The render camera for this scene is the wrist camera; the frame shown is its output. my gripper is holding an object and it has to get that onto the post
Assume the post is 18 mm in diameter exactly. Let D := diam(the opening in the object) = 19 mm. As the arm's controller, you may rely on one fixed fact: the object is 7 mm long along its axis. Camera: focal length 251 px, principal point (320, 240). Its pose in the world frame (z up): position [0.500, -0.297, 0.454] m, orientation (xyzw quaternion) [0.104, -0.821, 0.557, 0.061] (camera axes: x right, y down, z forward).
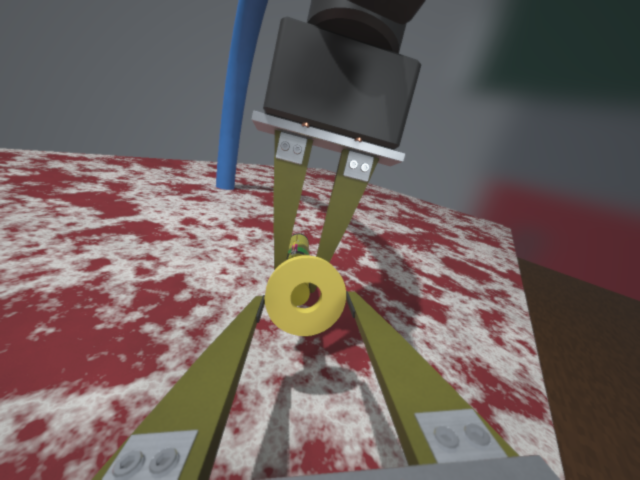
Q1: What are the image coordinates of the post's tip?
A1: (295, 293)
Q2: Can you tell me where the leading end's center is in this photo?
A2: (305, 293)
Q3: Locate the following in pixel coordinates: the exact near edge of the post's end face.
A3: (295, 280)
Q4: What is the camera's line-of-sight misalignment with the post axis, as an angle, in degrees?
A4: 26
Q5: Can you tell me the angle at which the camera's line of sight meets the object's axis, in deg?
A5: 21
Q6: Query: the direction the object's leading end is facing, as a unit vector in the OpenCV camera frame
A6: [-0.16, -0.14, 0.98]
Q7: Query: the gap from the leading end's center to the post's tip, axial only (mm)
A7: 4.3
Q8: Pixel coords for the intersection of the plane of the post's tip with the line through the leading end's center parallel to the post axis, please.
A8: (305, 290)
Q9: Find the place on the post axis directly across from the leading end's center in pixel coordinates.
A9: (295, 296)
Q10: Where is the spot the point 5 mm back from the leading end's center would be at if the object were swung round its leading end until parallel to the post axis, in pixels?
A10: (305, 297)
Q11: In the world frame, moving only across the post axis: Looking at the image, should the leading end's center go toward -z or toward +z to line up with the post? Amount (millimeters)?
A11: 3.0 mm -z
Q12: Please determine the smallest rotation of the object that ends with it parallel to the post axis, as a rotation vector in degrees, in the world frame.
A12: [-7, 0, -4]
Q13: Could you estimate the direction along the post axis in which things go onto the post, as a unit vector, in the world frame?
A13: [0.14, -0.98, -0.16]
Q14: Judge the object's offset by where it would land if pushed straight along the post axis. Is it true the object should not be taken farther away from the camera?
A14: No
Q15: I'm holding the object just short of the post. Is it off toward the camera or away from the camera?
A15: It's off toward the camera.
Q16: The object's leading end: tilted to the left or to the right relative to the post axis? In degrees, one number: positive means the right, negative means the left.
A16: -5
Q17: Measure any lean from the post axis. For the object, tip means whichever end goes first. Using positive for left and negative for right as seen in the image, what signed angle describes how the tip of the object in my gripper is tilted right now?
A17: 5°
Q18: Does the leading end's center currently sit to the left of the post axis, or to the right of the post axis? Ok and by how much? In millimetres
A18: 6.2 mm right
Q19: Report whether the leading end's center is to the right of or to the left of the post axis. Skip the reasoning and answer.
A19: right
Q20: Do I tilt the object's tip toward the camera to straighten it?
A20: Yes.
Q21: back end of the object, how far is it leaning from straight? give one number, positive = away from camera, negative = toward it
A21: -6°
